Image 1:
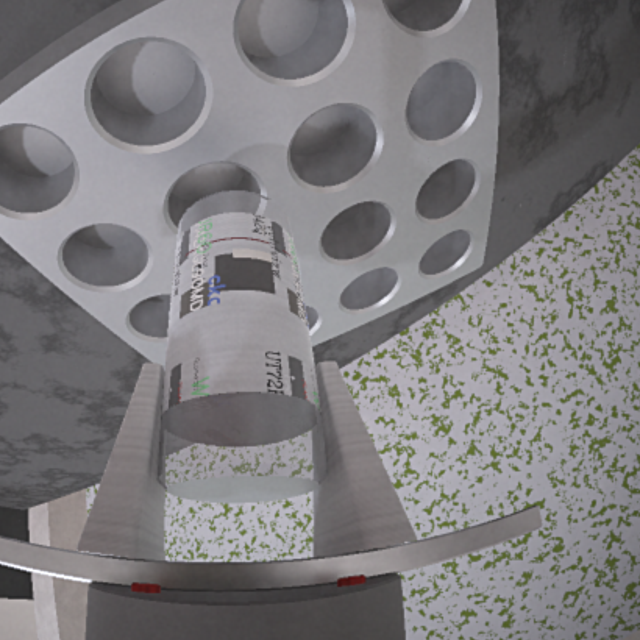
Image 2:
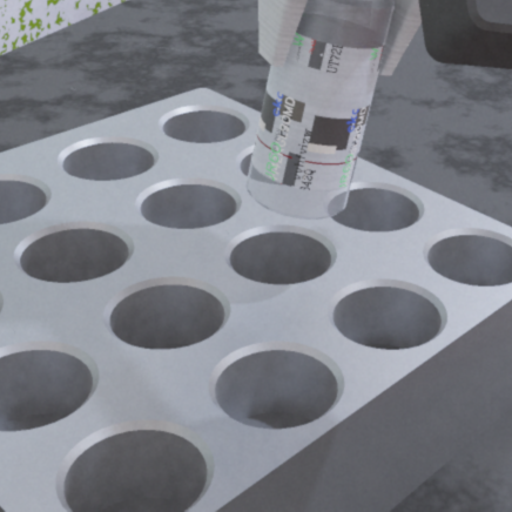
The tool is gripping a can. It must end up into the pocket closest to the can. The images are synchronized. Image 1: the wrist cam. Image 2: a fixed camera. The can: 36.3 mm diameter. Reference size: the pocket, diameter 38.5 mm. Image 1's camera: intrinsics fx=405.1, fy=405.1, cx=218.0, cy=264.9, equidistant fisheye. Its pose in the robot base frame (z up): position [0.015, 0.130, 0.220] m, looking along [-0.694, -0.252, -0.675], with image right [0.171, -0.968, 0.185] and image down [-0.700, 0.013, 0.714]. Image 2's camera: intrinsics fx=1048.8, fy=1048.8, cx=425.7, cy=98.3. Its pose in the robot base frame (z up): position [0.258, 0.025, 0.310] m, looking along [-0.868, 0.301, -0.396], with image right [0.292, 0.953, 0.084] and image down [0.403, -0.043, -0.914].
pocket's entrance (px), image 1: [215, 206]
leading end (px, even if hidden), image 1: [234, 231]
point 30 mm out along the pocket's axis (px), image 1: [231, 258]
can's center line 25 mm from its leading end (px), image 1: [236, 292]
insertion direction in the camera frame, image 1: [-0.19, -0.71, 0.67]
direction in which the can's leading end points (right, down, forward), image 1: [0.00, -0.74, 0.68]
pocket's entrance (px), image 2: [281, 253]
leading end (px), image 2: [295, 198]
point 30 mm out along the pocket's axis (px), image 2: [283, 183]
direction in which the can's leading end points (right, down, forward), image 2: [-0.24, 0.92, 0.29]
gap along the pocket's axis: 31.1 mm
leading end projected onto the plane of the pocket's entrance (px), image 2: [292, 272]
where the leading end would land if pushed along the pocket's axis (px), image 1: [216, 178]
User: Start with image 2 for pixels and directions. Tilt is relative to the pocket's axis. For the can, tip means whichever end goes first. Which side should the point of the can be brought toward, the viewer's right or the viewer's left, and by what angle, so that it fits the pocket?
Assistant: The viewer's right, 10°
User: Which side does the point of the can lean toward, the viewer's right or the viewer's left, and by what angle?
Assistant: The viewer's left, 10°
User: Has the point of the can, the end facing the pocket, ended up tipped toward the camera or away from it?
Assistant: Toward the camera
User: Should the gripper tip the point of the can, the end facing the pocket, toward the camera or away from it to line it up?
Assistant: Away from it
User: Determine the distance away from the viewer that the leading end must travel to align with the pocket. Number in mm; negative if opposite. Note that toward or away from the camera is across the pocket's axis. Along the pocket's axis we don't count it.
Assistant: +12.9
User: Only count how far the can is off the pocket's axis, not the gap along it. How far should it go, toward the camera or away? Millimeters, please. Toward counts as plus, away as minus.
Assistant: -12.9 mm
